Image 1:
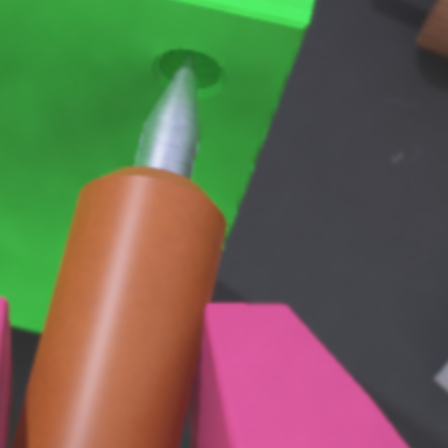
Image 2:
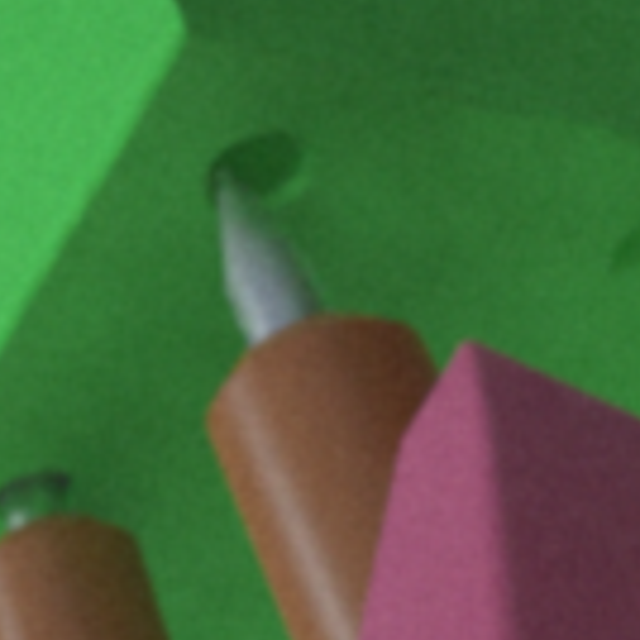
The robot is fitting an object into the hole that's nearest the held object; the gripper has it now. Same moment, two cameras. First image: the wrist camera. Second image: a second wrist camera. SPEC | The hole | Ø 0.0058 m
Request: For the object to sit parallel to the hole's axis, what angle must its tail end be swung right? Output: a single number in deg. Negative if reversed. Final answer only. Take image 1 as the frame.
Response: -0.9
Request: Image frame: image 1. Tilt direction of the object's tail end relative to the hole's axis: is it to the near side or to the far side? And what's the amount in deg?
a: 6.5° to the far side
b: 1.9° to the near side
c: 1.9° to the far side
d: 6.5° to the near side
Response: c
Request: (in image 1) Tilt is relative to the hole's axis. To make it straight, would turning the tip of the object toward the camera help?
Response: No
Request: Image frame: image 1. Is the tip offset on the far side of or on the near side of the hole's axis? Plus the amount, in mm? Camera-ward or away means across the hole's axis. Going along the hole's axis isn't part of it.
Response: near side, 2.4 mm
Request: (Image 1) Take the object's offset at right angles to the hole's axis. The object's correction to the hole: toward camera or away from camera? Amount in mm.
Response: Away from camera, 2.4 mm.
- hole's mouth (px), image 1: [188, 74]
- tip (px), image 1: [189, 58]
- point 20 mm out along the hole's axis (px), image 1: [138, 268]
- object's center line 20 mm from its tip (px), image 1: [140, 261]
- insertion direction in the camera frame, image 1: [0.25, -0.92, 0.30]
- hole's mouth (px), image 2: [259, 175]
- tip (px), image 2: [223, 173]
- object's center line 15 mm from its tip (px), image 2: [315, 384]
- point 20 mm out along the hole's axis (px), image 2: [372, 460]
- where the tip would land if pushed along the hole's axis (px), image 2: [223, 171]
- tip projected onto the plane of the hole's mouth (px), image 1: [190, 57]
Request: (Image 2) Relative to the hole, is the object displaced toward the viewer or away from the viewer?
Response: Toward the viewer
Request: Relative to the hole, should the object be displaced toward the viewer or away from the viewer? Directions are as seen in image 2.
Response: Away from the viewer
